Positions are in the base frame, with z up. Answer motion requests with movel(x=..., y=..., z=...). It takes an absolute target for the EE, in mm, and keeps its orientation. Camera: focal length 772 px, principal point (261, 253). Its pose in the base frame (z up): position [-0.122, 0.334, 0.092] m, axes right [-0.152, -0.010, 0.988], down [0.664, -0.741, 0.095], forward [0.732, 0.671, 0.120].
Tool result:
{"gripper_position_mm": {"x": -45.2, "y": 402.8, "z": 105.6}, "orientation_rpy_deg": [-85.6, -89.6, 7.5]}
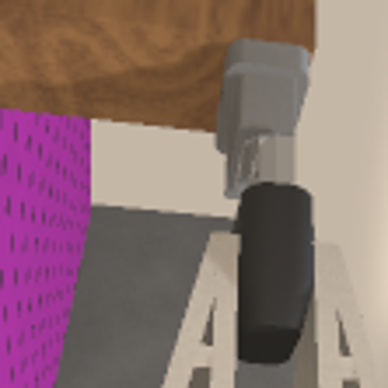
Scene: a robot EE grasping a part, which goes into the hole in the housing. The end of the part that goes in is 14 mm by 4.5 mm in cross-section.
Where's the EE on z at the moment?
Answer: 105.6 mm
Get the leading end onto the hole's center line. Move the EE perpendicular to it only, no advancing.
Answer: movel(x=-41.7, y=403.5, z=104.3)
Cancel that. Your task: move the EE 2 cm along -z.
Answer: movel(x=-45.2, y=402.8, z=85.6)
